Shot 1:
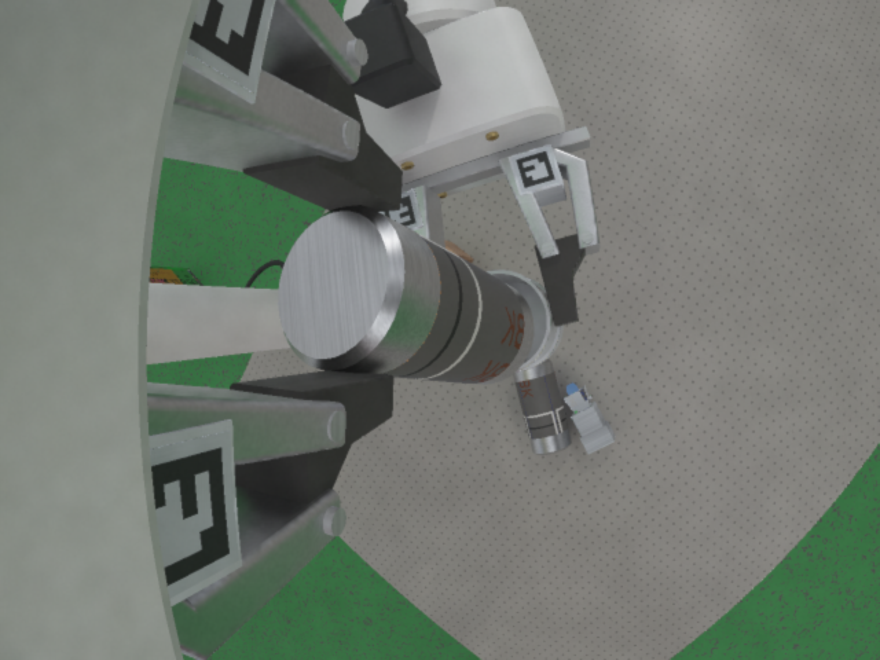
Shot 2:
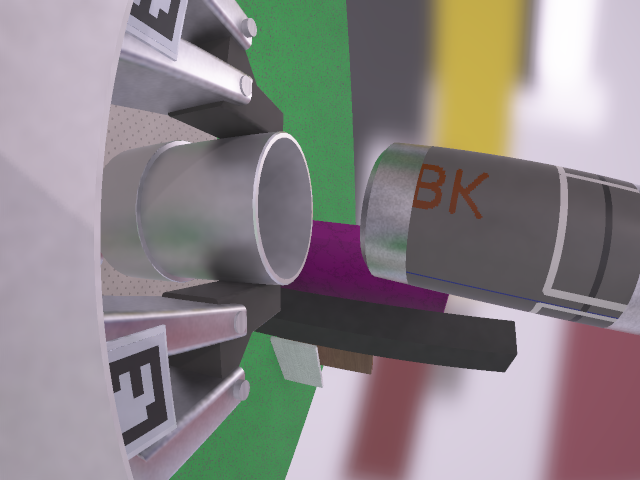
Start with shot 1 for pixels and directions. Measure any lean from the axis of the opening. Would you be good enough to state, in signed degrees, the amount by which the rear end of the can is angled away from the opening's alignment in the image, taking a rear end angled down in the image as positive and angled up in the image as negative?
-8°
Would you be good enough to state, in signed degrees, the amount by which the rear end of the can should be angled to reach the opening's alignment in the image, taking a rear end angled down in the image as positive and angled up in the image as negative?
+8°
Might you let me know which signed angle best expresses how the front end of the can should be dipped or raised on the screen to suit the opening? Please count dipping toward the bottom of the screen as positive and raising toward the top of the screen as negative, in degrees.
-8°
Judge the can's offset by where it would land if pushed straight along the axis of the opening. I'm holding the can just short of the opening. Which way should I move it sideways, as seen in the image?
Left.
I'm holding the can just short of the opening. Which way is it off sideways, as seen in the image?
Right.
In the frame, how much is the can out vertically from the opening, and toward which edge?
4 mm, toward the bottom edge
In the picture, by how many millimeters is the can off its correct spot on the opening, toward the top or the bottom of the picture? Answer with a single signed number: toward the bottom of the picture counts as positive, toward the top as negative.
+4 mm
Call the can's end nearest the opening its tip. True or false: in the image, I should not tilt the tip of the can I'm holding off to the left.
False
